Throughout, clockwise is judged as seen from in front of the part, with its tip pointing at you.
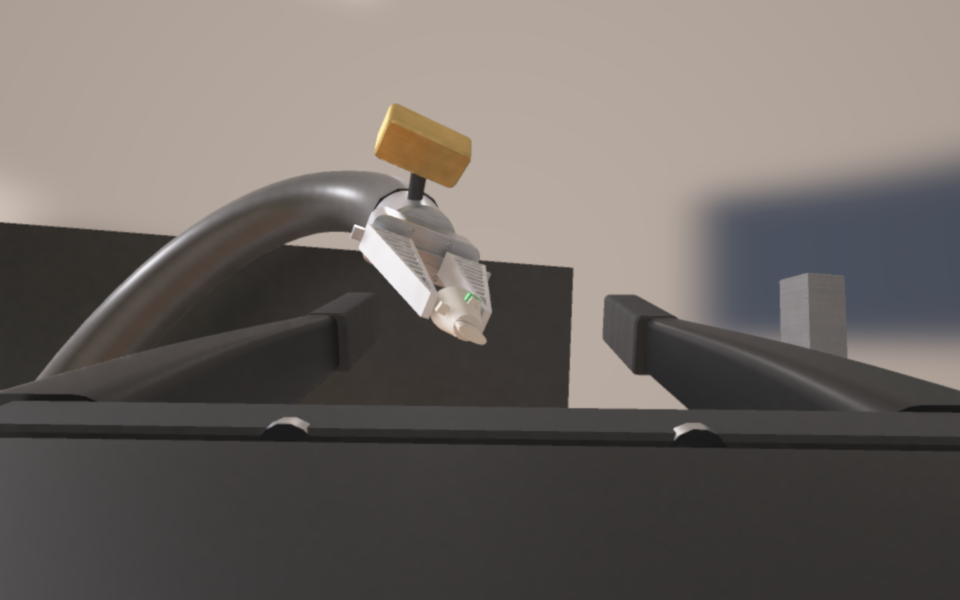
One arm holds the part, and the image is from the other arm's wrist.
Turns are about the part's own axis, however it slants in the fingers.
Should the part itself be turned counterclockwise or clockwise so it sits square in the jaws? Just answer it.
Counterclockwise
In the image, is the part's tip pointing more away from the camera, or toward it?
Toward
